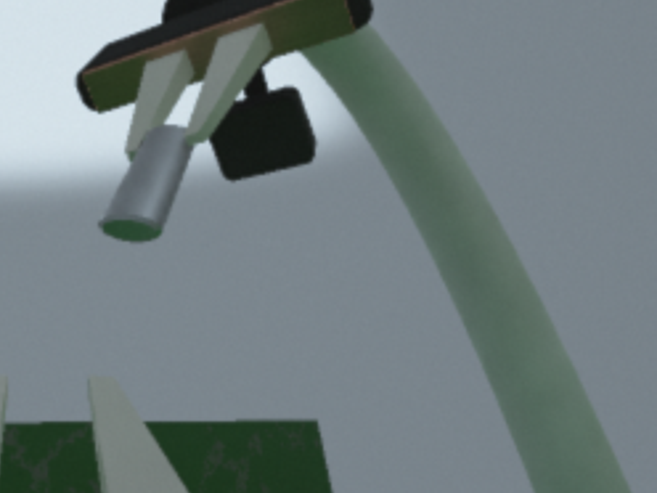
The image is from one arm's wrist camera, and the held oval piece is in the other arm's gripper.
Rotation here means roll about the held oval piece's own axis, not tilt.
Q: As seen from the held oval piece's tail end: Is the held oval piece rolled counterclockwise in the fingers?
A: yes

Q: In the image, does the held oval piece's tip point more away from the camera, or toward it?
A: toward

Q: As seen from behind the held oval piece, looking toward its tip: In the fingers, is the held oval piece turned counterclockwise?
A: yes

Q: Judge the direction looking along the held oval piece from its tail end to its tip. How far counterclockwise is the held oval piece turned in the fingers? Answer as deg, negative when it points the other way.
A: 19
